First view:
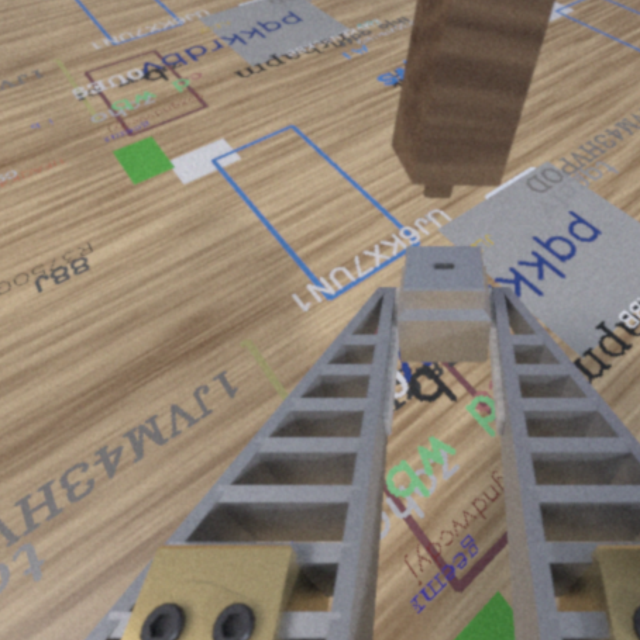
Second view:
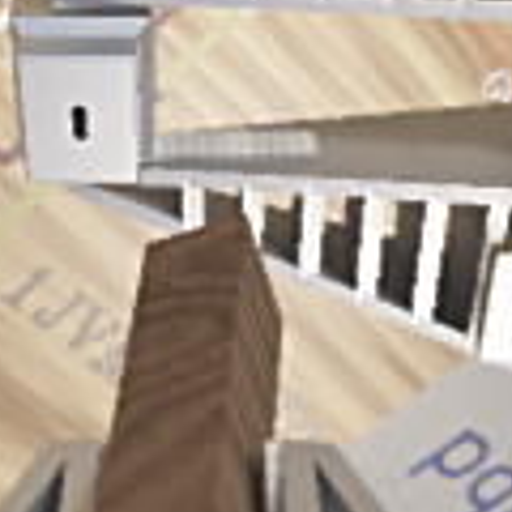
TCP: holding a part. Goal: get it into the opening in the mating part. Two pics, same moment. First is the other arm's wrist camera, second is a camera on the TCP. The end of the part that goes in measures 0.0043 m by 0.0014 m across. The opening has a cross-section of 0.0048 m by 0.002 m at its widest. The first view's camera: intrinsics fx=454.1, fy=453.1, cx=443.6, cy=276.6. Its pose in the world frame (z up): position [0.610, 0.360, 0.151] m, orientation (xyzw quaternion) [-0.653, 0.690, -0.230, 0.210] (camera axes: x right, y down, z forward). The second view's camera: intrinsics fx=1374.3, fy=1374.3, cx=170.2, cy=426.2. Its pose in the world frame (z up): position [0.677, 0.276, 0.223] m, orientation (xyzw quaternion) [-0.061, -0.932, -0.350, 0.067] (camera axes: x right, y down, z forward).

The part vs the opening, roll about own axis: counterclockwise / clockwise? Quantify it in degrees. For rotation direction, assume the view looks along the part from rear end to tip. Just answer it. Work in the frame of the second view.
19.2 deg counterclockwise

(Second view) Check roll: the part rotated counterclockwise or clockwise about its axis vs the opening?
counterclockwise

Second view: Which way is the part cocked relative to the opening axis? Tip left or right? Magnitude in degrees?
4.6 deg right

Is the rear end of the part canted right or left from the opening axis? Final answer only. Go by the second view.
left

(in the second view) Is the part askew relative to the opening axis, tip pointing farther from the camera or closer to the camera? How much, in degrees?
12.1 deg farther

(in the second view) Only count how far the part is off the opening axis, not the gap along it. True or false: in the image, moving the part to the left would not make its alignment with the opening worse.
True

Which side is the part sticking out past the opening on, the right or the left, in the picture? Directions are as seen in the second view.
right
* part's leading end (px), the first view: [437, 195]
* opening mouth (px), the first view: [444, 266]
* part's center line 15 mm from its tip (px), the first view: [462, 89]
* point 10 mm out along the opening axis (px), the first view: [444, 228]
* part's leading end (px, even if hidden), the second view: [217, 264]
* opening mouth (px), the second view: [79, 123]
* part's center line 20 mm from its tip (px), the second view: [206, 348]
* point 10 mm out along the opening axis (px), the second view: [74, 166]
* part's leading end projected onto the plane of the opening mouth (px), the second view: [214, 130]
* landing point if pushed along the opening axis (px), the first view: [438, 324]

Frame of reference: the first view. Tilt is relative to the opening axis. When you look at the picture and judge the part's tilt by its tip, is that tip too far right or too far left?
The tip is too far left.
